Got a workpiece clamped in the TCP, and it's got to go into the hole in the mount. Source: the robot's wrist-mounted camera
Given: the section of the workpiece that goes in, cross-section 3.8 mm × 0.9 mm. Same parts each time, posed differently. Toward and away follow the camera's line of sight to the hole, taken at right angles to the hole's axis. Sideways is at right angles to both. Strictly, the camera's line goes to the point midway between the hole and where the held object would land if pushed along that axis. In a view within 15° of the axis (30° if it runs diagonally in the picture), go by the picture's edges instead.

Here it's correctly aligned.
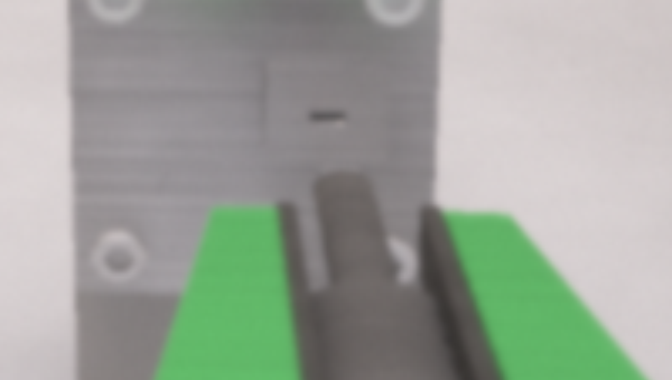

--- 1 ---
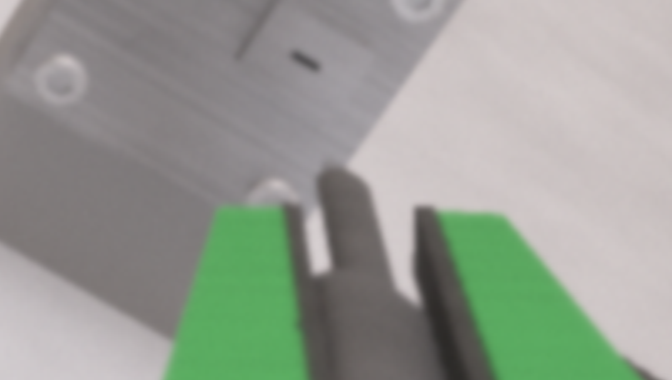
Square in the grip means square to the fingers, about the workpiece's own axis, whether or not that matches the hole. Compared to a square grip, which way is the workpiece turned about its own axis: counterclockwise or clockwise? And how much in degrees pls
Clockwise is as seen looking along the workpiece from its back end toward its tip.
30 degrees clockwise
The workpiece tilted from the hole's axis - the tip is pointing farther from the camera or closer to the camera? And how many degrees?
0 degrees
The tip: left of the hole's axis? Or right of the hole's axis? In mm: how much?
1 mm right
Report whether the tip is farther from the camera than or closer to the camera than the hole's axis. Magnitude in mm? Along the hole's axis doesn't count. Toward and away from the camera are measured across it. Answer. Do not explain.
1 mm farther
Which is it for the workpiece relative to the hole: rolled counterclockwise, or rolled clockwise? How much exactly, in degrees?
2 degrees counterclockwise
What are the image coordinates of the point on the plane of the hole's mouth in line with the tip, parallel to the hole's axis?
(316, 66)

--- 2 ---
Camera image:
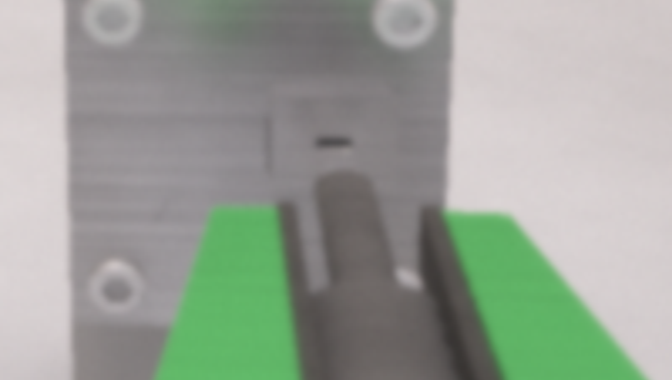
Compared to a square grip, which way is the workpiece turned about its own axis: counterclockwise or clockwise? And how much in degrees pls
0 degrees
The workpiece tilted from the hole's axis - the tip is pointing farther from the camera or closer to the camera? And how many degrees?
0 degrees
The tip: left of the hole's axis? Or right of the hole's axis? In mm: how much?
0 mm
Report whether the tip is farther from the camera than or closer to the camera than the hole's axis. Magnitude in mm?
0 mm
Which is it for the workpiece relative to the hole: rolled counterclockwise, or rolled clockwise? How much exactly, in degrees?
0 degrees
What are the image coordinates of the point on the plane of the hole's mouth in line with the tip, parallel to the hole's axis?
(333, 144)

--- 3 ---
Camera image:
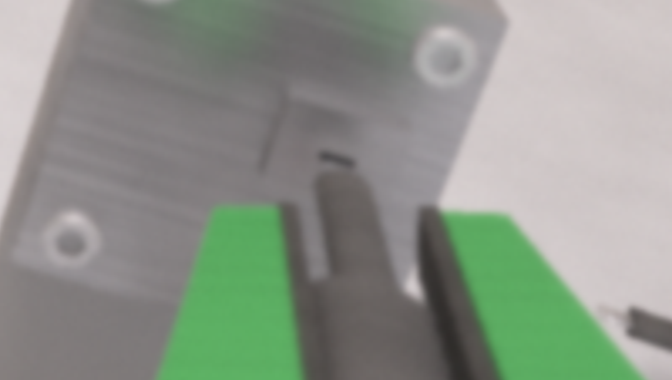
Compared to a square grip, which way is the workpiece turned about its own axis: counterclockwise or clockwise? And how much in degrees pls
18 degrees clockwise
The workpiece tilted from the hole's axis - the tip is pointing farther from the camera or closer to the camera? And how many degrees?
0 degrees
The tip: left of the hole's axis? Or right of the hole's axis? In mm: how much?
0 mm
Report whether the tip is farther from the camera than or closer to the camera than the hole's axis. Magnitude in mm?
0 mm
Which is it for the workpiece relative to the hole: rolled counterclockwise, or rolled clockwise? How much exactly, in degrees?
0 degrees
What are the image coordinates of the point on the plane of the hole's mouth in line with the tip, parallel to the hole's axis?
(337, 161)

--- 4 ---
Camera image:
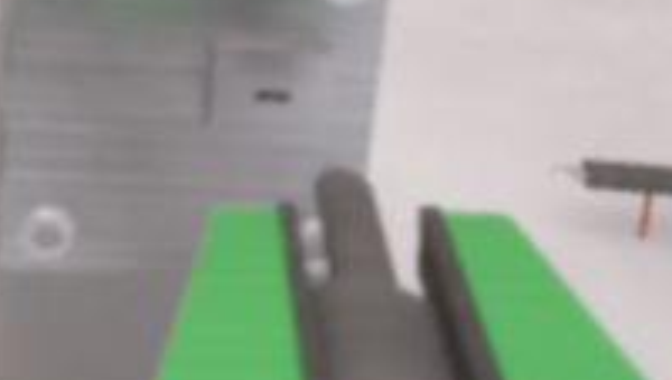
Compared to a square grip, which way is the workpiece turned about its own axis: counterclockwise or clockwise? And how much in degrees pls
12 degrees clockwise
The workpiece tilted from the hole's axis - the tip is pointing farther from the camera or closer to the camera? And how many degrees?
4 degrees farther
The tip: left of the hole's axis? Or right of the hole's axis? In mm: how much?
3 mm right
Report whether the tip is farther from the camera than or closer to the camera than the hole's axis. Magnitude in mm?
5 mm farther
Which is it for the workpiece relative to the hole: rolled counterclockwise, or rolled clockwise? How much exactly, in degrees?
6 degrees clockwise
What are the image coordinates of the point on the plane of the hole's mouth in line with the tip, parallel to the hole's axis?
(315, 121)

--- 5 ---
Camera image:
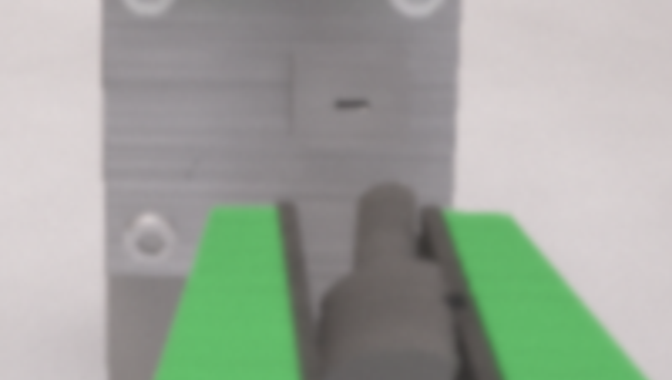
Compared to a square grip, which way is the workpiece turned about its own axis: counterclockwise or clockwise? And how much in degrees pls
21 degrees counterclockwise
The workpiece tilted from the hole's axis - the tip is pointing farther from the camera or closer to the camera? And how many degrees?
9 degrees farther
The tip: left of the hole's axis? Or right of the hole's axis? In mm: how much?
1 mm right
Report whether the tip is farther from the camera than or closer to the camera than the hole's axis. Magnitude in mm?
1 mm farther
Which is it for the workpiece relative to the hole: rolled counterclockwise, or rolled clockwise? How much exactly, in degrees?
22 degrees counterclockwise
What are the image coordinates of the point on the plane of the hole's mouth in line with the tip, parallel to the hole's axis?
(364, 106)

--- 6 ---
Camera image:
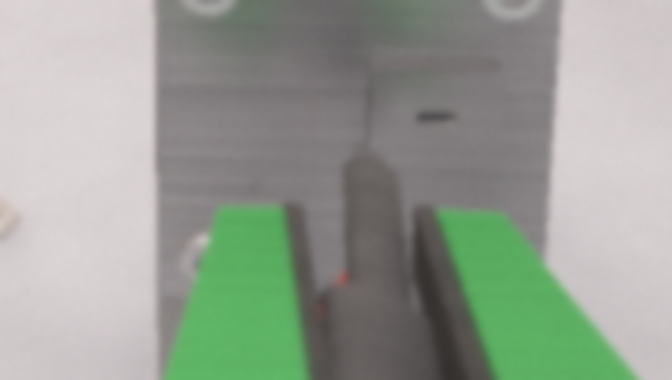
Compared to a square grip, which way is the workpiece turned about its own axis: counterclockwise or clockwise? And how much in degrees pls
29 degrees clockwise
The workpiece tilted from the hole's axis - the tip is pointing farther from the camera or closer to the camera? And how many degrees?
4 degrees closer
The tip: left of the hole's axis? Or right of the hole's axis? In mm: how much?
8 mm left
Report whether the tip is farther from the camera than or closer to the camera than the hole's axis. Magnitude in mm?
0 mm
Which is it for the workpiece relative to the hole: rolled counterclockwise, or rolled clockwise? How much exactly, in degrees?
29 degrees clockwise
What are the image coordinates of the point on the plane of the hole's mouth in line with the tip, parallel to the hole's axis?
(366, 137)

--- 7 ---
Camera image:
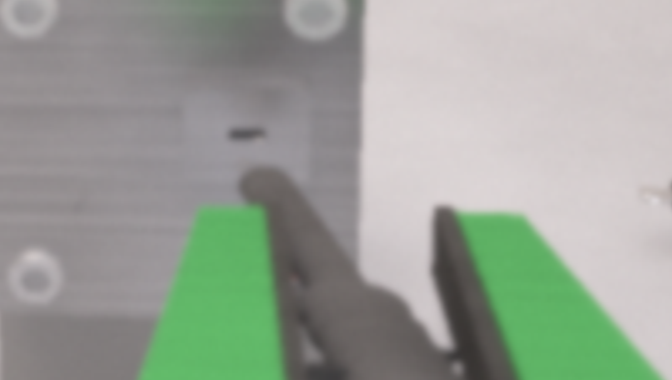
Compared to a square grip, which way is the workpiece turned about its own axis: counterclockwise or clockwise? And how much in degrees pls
18 degrees clockwise
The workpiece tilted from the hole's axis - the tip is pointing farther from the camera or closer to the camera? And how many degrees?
4 degrees closer
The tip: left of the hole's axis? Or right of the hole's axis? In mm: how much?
0 mm
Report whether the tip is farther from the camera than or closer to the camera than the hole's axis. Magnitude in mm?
0 mm
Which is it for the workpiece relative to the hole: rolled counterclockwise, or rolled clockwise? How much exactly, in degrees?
18 degrees clockwise
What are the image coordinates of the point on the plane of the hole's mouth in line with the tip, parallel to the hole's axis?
(247, 134)
